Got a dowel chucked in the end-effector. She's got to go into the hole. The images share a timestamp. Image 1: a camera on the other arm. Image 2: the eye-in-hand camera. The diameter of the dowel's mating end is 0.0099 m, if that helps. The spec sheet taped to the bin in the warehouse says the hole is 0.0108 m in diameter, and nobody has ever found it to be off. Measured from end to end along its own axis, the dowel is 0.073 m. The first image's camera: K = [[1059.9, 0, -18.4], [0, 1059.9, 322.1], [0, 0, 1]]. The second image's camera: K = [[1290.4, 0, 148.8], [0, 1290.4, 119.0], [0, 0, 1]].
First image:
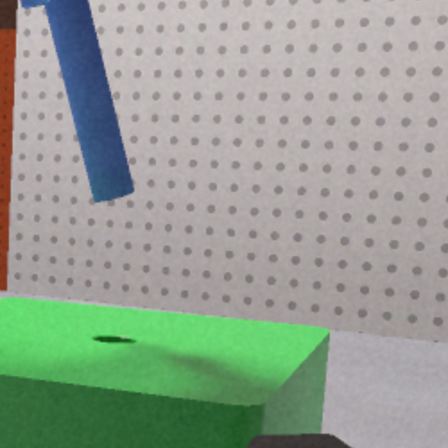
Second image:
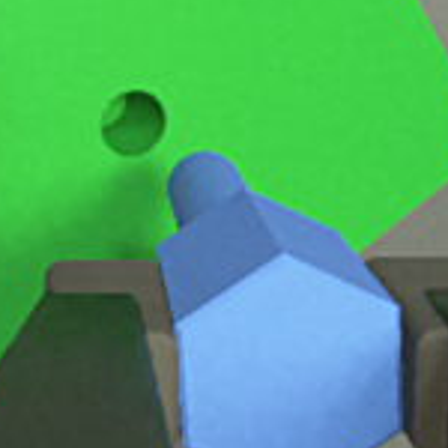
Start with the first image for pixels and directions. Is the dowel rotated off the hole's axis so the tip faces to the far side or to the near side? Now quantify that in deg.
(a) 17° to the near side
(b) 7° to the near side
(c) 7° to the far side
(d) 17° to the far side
c
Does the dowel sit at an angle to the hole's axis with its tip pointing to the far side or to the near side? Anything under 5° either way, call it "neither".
Far side
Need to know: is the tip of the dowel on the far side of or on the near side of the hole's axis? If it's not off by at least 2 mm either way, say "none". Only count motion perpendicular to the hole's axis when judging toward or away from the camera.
none
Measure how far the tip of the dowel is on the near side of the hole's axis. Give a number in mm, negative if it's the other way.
1
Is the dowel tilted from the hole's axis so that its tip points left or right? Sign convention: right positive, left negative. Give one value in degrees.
17
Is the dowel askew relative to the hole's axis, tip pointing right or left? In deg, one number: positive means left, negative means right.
-17
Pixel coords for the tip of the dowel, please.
(114, 196)
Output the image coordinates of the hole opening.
(114, 339)
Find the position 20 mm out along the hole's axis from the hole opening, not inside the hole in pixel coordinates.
(119, 257)
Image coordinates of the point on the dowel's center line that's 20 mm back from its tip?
(93, 113)
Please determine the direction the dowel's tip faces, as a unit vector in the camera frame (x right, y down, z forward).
[0.27, 0.94, 0.23]
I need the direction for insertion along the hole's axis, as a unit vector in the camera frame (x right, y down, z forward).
[-0.03, 0.99, 0.16]
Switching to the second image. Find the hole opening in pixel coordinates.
(134, 124)
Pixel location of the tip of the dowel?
(204, 187)
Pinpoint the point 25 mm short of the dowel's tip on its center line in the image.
(224, 233)
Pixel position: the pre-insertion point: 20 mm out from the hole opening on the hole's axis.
(180, 157)
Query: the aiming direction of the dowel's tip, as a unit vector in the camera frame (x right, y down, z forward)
[-0.05, -0.15, 0.99]
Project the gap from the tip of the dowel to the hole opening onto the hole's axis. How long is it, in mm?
35 mm
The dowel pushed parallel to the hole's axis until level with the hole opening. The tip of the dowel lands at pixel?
(120, 125)
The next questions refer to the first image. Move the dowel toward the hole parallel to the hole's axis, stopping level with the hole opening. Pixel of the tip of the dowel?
(106, 339)
